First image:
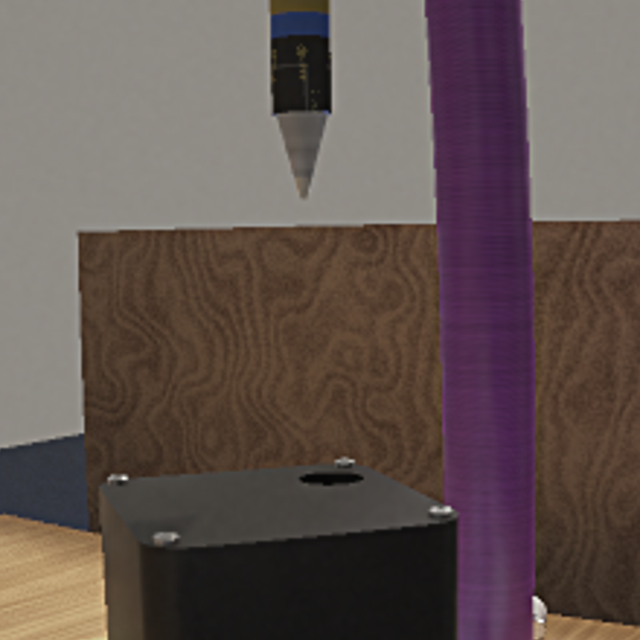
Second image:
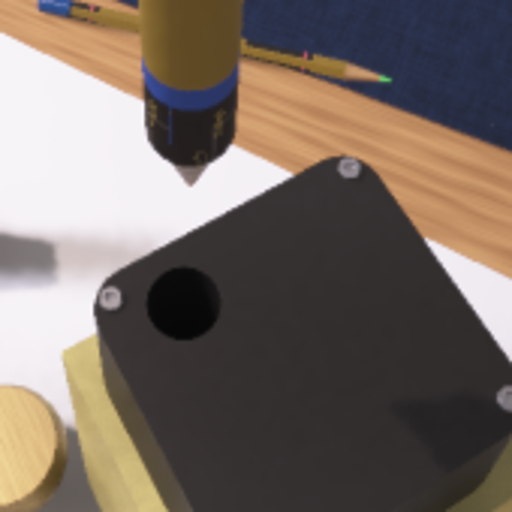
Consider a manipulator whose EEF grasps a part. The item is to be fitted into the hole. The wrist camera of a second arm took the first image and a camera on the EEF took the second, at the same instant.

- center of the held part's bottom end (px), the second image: (190, 182)
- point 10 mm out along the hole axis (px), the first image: (330, 440)
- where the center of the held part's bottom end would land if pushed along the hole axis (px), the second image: (190, 326)
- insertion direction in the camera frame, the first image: [0.02, 1.00, 0.05]
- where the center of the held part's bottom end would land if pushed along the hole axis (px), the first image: (309, 479)
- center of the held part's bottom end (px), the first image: (303, 199)
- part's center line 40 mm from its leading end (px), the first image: (300, 43)
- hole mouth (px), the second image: (183, 303)
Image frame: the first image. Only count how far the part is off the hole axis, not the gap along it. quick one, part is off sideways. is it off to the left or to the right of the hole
to the left
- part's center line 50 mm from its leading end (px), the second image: (190, 37)
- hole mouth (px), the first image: (330, 478)
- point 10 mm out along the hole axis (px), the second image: (183, 286)
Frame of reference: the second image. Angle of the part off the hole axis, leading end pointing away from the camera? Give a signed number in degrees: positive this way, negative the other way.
0.0
